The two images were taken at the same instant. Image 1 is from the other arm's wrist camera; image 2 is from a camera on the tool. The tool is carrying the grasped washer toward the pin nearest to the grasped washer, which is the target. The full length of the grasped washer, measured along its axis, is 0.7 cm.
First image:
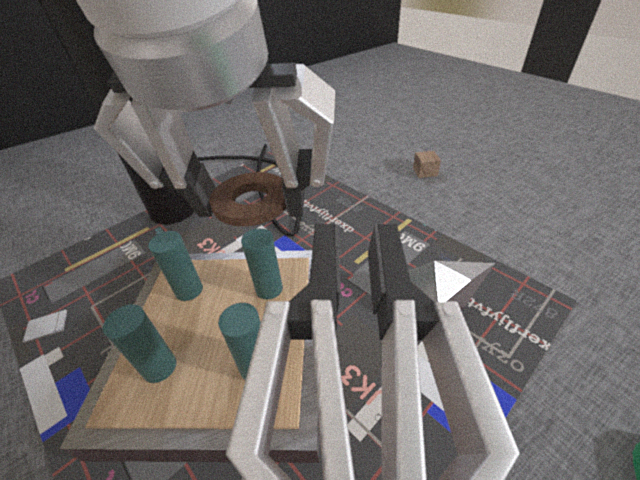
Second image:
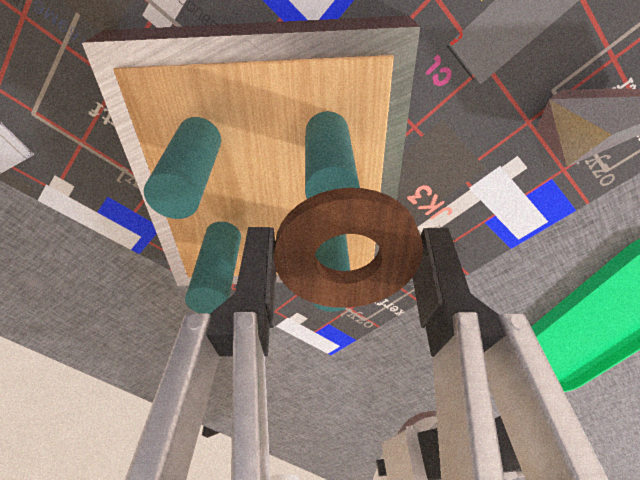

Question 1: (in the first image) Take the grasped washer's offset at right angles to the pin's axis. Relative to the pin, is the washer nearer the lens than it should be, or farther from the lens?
Nearer

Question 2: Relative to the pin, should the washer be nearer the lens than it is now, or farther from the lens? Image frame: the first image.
Farther

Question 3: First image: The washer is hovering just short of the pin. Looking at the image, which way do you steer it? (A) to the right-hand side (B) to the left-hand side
B

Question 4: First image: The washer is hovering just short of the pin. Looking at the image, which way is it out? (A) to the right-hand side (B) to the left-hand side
A
